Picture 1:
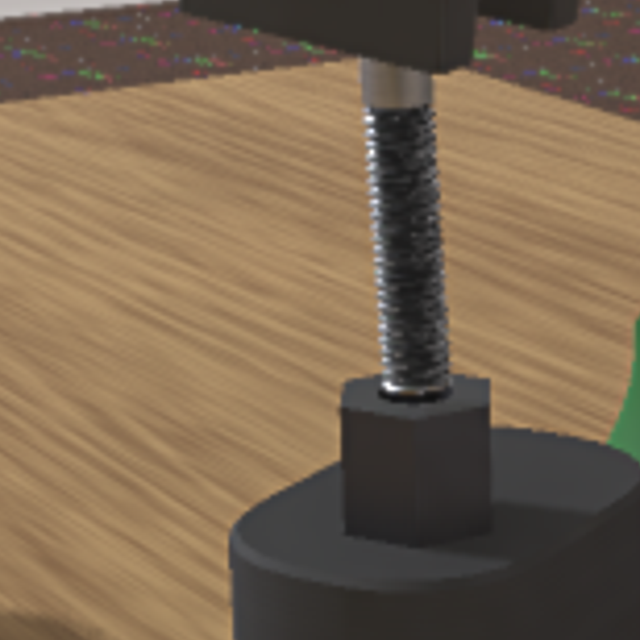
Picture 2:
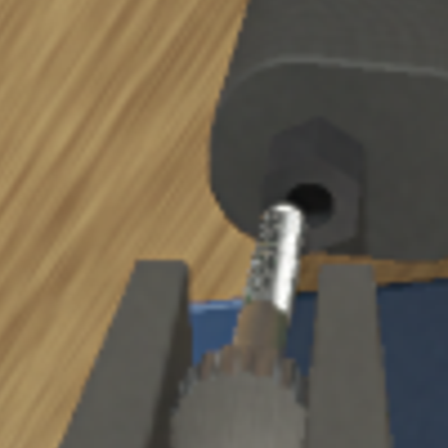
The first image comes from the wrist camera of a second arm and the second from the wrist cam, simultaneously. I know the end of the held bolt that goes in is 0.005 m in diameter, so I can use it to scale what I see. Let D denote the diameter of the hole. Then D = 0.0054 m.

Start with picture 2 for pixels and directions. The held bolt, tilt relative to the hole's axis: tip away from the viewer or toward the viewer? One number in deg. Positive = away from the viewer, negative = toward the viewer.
2
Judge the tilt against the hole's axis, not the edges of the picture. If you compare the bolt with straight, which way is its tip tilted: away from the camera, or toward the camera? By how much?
Away from the camera, 2 degrees
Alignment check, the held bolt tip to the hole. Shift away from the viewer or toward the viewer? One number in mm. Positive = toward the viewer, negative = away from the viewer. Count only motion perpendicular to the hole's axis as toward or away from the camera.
1.9
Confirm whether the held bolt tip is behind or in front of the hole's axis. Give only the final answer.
Behind
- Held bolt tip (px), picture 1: (417, 383)
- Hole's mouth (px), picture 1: (415, 392)
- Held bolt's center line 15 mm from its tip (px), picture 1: (403, 171)
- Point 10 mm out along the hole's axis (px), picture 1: (412, 255)
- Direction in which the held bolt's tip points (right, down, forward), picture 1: [0.03, 0.93, 0.36]
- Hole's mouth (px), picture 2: (309, 205)
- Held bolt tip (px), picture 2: (283, 225)
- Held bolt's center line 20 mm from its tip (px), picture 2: (263, 324)
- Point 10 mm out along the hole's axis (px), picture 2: (303, 253)
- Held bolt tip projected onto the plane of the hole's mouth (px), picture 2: (284, 218)
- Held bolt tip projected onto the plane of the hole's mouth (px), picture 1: (418, 406)
